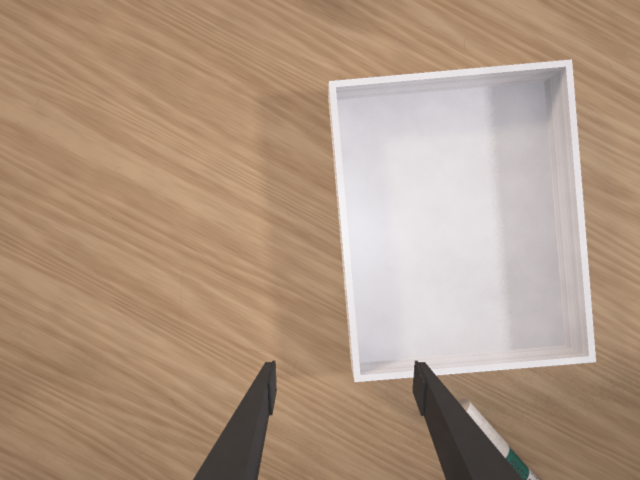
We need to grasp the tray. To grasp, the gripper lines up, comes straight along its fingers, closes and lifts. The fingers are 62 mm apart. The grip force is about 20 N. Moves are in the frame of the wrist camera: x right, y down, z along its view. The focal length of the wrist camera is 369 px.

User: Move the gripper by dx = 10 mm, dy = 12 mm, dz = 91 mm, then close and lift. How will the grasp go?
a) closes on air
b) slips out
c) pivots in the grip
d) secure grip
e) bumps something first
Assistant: e

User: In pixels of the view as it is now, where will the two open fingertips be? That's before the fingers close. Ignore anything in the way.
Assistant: (306, 345) and (395, 345)
